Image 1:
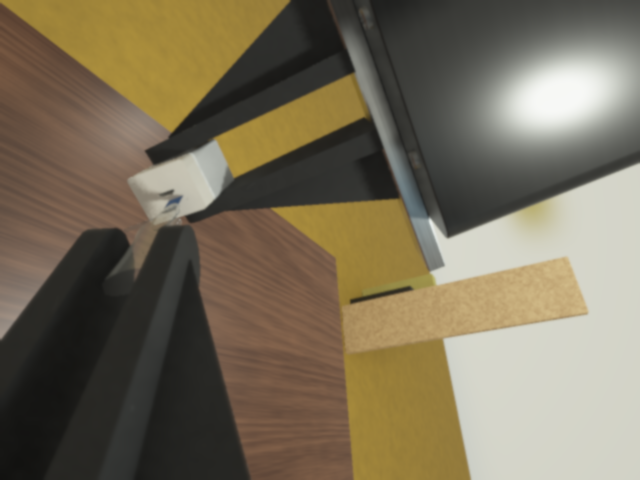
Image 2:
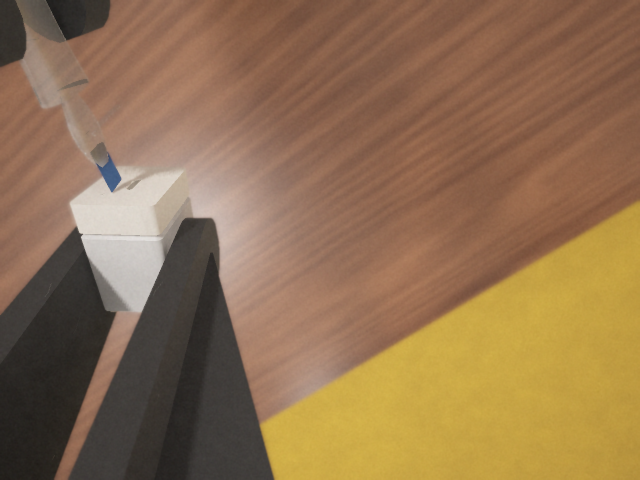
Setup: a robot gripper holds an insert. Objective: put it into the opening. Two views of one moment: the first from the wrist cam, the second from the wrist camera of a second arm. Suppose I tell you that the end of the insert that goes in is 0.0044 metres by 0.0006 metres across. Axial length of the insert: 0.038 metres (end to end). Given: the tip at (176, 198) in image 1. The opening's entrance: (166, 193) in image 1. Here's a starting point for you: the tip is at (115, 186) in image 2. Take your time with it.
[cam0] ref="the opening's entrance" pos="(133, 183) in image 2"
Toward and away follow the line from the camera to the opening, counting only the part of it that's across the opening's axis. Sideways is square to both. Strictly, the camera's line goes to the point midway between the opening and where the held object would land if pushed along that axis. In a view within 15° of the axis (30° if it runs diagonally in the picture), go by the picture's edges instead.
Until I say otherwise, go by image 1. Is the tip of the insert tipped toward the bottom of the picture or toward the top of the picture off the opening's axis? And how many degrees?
up, 9°
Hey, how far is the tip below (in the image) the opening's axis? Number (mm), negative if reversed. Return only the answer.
2.6
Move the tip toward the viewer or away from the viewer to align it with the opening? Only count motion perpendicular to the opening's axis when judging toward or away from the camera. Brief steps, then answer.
Image 1: tip at (176, 198), opening at (166, 193)
Image 2: tip at (115, 186), opening at (133, 183)
Let g be the gap along the axis, d the offset away from image 1's camera, and s the offset downward in image 1
s ≈ 2.6 mm
In image 1 it looks -1.2 mm out along the axis: 0.58 g + 0.81 d - 0.02 s = -1.2
In image 2 it looks 0.1 mm out along the axis: 0.93 g + 0.35 d + 0.08 s = 0.1
Solving: g = 0.6 mm, d = -1.8 mm
Answer: away
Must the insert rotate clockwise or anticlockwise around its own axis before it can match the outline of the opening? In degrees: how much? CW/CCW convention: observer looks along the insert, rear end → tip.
anticlockwise, 1°
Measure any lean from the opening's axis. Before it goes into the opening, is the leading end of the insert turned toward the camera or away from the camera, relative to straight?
away
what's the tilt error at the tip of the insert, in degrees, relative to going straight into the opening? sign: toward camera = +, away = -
-9°
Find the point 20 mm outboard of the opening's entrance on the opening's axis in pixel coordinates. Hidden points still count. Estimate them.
(123, 224)
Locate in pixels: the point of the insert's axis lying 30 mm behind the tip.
(141, 258)
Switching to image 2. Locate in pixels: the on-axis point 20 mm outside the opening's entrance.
(105, 66)
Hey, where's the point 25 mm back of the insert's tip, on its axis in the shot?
(35, 34)
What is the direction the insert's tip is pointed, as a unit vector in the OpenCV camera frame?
[0.10, 0.75, 0.66]
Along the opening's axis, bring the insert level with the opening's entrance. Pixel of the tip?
(116, 188)
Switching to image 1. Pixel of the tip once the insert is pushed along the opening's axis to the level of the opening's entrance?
(177, 198)
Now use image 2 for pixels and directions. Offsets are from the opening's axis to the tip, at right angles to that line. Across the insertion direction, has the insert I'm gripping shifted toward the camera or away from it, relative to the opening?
It has shifted toward the camera.
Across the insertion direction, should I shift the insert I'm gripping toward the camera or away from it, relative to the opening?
I should shift it away from the camera.
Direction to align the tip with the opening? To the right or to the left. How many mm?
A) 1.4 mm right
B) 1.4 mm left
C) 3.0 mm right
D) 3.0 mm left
C
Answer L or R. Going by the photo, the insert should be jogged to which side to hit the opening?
R
